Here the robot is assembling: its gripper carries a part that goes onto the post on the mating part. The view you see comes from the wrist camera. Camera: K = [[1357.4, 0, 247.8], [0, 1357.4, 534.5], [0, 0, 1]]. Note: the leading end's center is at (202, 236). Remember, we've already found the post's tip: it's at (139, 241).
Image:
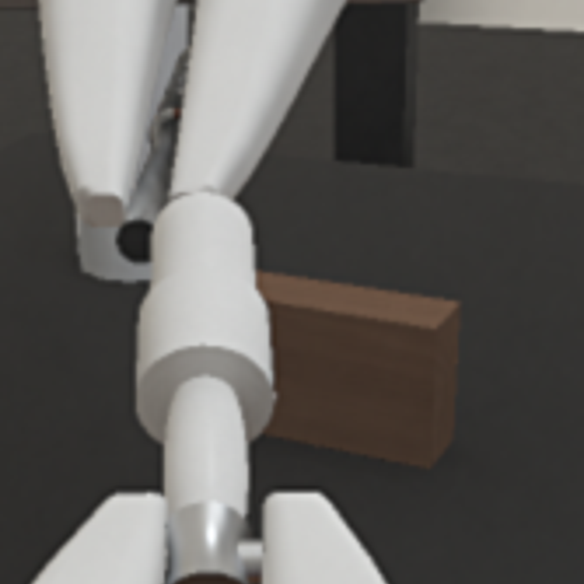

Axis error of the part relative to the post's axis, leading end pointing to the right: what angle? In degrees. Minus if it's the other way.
-8

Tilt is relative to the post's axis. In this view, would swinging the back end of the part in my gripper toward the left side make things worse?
No

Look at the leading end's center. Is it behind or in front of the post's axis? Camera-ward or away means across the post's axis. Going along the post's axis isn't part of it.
In front

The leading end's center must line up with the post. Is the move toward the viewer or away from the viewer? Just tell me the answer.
Away

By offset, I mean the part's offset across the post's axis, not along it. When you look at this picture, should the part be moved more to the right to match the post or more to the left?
left

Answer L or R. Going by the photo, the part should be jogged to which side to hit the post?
L

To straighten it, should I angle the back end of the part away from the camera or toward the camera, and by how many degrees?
Toward the camera, 9 degrees

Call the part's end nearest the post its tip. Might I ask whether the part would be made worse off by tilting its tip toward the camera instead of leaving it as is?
Yes
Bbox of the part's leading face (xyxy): [153, 191, 251, 278]
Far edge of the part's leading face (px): (188, 276)
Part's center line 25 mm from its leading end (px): (204, 342)
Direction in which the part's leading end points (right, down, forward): [-0.03, -0.69, 0.73]
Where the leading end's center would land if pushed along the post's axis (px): (205, 225)
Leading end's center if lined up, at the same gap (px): (135, 252)
